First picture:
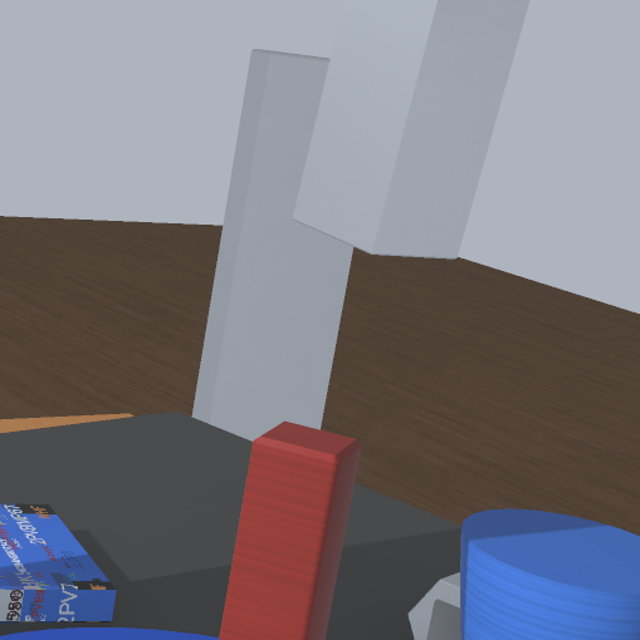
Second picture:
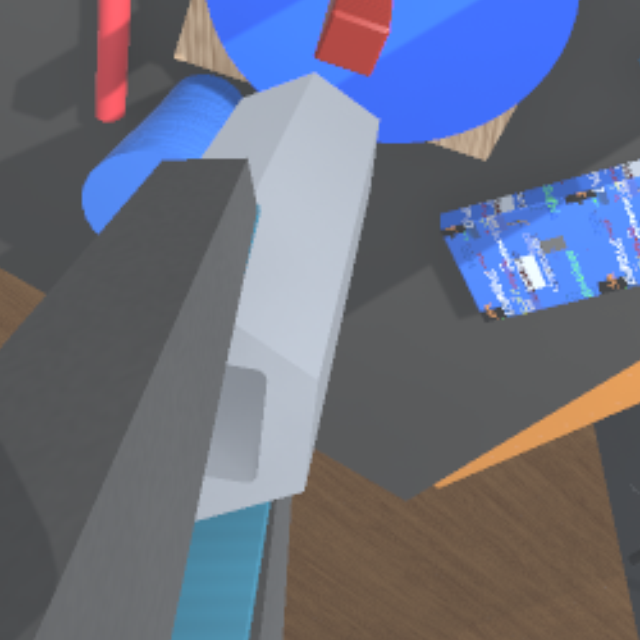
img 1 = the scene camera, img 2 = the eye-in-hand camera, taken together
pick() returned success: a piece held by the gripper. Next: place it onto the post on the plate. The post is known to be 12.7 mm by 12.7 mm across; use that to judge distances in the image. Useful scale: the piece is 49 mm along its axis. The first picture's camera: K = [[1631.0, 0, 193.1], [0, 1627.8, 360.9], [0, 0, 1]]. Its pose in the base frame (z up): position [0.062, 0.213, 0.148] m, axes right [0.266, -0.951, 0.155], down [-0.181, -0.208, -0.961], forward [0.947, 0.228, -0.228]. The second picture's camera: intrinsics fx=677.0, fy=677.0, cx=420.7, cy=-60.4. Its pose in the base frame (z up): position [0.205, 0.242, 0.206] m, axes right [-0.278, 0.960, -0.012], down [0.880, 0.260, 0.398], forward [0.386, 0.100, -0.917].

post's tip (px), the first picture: [309, 437]
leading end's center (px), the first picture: [376, 225]
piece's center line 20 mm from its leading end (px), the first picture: [413, 84]
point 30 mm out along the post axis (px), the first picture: [346, 229]
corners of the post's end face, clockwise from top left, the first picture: [260, 436], [284, 420], [356, 439], [335, 455]
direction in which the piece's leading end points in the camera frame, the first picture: [-0.20, 0.90, 0.40]
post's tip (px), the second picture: [351, 46]
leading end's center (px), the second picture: [307, 144]
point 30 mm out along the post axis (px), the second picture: [331, 145]
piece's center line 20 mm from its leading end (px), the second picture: [274, 222]
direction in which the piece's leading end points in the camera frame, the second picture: [0.05, -0.23, 0.97]
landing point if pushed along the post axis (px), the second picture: [332, 41]
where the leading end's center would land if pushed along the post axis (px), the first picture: [336, 443]
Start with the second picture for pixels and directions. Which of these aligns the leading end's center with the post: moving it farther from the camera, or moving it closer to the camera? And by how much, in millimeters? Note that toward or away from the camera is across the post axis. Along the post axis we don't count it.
0 mm
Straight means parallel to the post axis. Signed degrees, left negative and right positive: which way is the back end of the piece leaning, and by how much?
-5°
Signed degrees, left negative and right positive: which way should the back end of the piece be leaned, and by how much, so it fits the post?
+5°
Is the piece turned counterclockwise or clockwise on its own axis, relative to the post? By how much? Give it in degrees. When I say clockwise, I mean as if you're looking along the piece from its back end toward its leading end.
14 degrees counterclockwise
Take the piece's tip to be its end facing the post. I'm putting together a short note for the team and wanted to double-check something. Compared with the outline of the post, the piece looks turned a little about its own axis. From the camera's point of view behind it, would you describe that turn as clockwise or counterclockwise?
Counterclockwise
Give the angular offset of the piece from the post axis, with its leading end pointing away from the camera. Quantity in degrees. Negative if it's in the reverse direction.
10
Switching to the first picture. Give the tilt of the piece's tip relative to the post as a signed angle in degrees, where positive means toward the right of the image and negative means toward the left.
-4°
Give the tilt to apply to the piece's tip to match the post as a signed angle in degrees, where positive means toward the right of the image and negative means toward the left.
+4°
